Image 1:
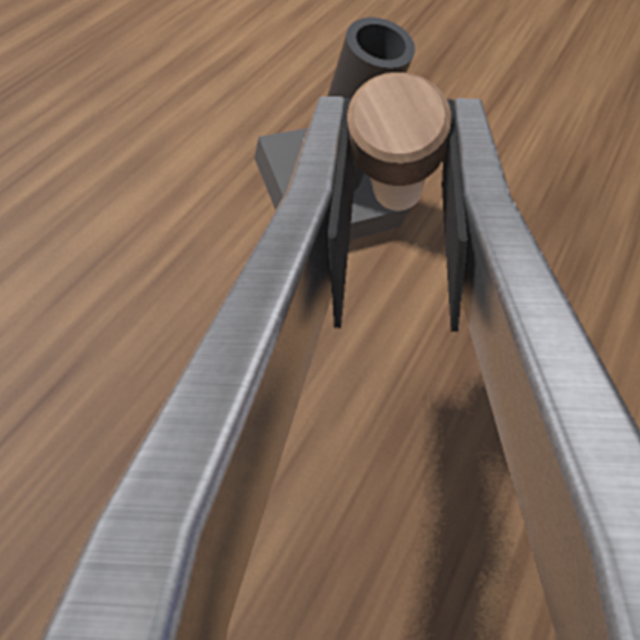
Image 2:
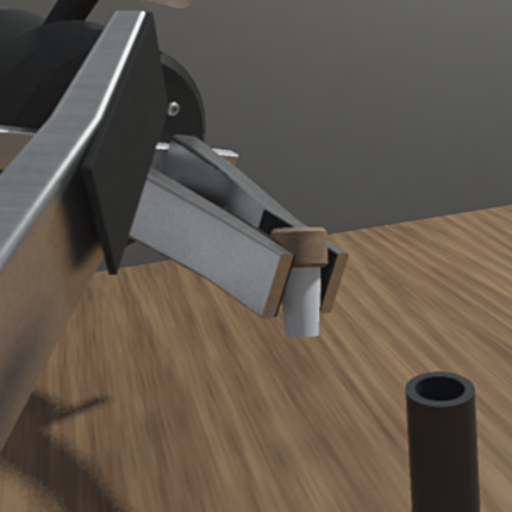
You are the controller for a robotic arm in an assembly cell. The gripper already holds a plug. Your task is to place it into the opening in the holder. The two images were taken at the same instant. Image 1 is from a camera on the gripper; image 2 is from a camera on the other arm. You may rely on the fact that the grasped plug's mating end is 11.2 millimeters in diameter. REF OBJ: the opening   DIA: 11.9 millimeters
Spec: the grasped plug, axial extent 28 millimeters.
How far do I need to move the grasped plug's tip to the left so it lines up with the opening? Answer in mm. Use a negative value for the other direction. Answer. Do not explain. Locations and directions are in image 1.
14.6

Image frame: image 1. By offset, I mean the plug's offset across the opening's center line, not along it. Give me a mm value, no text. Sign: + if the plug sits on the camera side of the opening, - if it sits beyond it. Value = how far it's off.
40.0

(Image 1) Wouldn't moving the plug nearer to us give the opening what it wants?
No

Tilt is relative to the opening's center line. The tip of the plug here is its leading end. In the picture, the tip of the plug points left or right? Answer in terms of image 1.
right

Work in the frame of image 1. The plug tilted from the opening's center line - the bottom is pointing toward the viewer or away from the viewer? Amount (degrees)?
17.1° away
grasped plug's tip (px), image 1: [397, 187]
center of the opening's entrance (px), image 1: [381, 41]
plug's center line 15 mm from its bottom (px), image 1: [398, 152]
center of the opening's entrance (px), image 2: [439, 388]
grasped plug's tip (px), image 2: [301, 335]
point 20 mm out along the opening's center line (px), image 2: [435, 306]
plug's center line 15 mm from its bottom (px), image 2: [299, 278]
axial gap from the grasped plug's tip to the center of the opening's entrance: 2.6 mm
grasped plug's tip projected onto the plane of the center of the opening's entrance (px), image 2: [302, 345]
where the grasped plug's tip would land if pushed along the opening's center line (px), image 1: [394, 195]
